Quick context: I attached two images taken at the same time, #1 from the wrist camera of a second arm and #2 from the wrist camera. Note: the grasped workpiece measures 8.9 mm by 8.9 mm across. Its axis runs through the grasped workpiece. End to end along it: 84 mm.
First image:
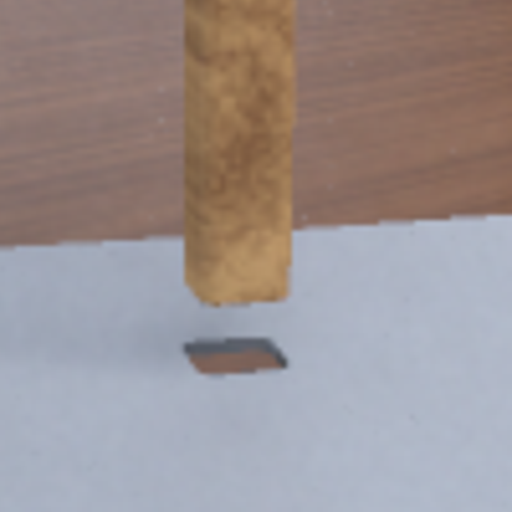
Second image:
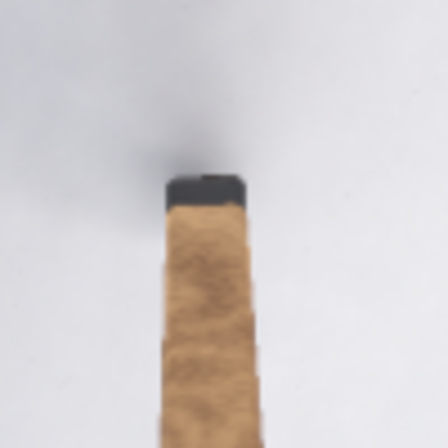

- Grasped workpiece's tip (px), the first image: (236, 289)
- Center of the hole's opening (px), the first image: (235, 355)
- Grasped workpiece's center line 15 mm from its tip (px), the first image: (237, 137)
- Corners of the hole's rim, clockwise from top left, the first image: (178, 343), (268, 335), (294, 368), (200, 377)
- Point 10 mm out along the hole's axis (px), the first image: (236, 258)
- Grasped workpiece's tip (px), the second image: (207, 242)
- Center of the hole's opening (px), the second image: (206, 214)
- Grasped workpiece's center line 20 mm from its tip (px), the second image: (209, 336)
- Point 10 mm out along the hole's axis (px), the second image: (207, 256)
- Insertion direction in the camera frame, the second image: [0.00, -0.66, 0.75]
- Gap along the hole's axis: 6.8 mm
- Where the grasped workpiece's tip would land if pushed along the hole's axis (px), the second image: (206, 214)
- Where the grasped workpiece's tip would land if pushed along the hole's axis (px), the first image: (235, 355)
